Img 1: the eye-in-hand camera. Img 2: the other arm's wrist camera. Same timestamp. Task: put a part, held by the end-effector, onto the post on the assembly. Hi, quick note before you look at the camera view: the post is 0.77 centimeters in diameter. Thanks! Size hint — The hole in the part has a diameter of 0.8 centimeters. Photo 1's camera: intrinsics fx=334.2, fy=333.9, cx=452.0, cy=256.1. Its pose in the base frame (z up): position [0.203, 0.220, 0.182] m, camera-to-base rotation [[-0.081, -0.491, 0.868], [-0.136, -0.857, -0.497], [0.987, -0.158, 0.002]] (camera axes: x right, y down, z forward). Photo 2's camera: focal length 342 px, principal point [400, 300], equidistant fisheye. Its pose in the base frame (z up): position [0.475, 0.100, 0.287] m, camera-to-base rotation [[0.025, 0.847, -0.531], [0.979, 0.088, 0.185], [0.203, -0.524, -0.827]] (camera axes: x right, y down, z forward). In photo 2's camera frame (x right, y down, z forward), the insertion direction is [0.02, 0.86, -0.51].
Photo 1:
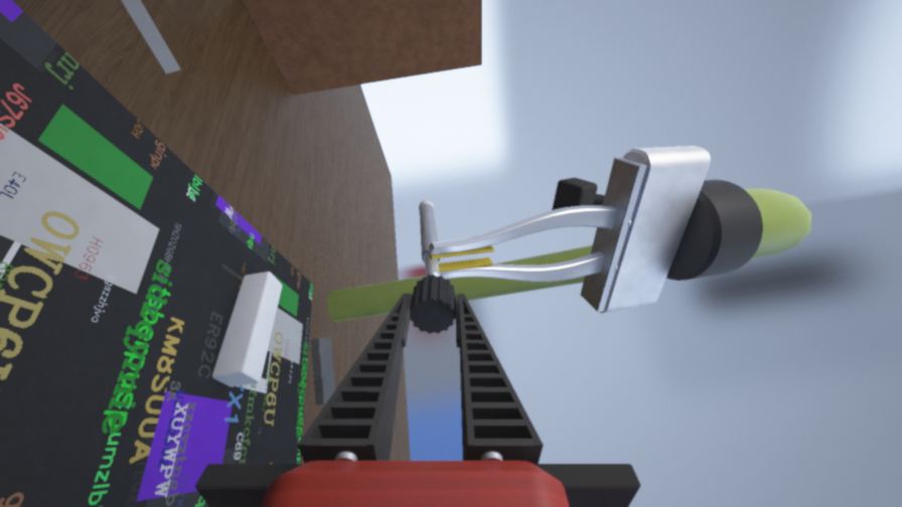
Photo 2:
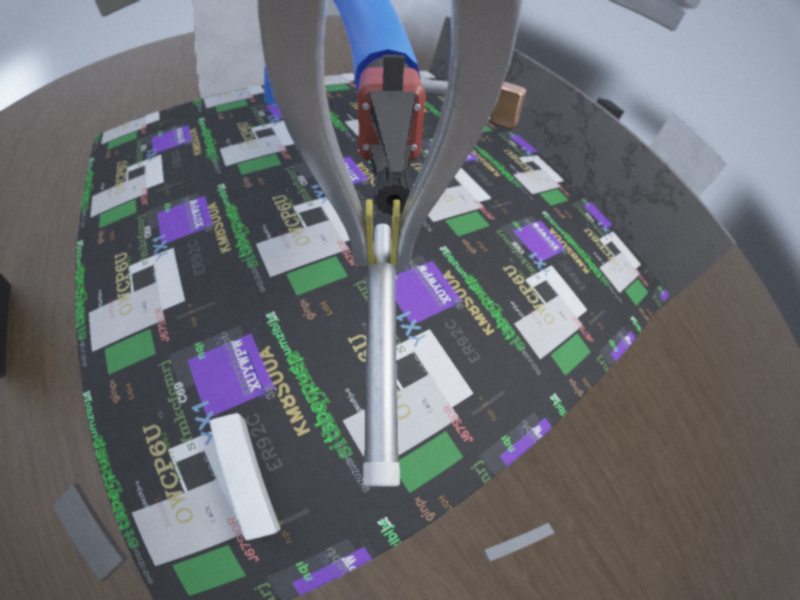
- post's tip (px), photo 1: [433, 279]
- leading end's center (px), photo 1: [434, 292]
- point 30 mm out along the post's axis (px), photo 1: [436, 313]
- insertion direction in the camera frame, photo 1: [-0.10, -0.49, 0.87]
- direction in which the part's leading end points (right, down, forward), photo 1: [-0.01, -0.51, 0.86]
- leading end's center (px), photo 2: [394, 200]
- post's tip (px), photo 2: [382, 228]
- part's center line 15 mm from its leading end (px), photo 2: [393, 184]
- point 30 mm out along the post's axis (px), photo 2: [383, 187]
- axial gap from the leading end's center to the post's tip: 20.6 mm
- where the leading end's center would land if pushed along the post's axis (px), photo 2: [394, 229]
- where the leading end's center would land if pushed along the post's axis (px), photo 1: [432, 270]

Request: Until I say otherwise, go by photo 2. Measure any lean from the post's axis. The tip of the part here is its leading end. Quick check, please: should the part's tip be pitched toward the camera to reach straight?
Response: No

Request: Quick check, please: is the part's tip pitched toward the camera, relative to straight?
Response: Yes
